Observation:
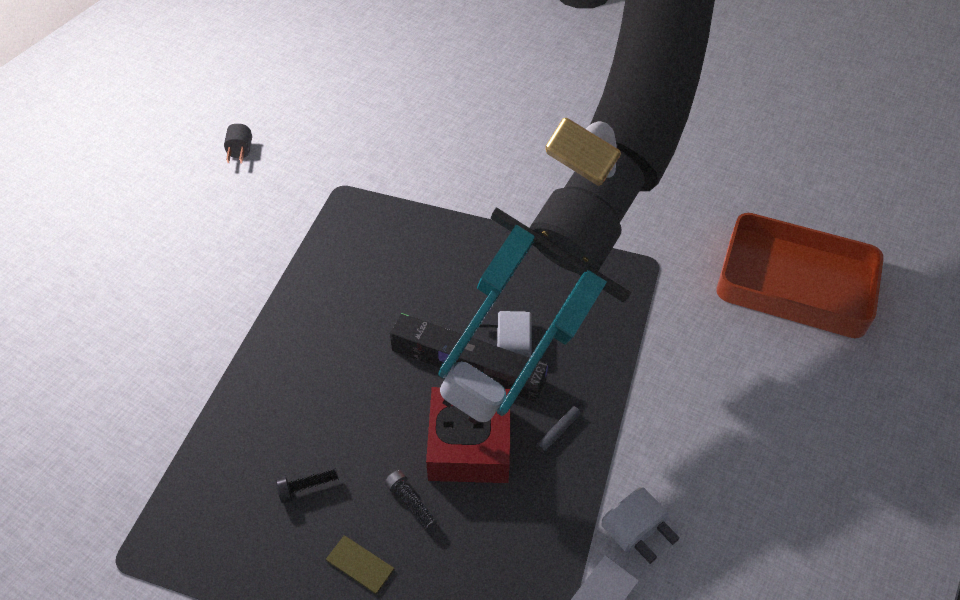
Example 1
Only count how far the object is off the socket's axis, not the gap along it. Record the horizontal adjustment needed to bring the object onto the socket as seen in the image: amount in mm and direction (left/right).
2.6 mm right
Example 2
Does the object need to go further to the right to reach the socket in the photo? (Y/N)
Y
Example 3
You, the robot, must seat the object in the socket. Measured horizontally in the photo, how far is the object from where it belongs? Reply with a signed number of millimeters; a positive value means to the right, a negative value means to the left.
-2.6 mm
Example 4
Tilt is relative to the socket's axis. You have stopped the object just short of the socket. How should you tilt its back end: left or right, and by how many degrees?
Left, 19°
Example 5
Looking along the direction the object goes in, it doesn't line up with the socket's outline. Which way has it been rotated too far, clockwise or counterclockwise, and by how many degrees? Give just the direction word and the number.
clockwise 25
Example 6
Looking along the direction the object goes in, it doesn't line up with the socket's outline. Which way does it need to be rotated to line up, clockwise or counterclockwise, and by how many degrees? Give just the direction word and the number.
counterclockwise 25
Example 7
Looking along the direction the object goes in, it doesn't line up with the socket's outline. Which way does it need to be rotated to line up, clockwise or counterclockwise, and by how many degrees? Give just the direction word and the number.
counterclockwise 25
